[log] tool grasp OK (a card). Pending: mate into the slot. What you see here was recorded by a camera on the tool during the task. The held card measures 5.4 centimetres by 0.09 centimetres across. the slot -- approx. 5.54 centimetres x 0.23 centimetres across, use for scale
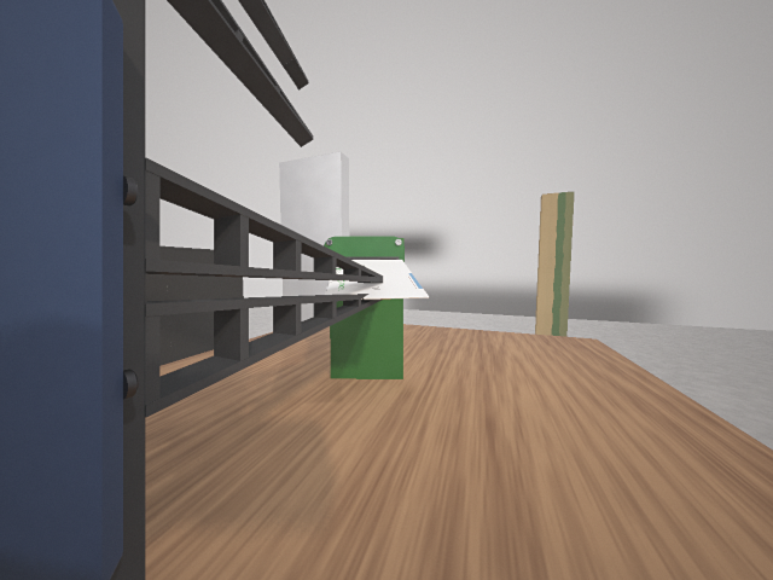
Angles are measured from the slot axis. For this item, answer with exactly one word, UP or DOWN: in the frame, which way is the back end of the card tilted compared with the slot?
DOWN
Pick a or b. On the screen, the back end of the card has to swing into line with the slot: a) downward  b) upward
b
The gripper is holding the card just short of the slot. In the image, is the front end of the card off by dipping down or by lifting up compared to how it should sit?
up
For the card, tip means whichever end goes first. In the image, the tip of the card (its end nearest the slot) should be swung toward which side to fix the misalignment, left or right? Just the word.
right
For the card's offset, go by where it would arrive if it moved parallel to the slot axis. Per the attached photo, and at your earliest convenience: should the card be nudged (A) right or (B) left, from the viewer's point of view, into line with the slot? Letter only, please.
B
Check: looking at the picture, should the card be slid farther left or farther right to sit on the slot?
Farther left
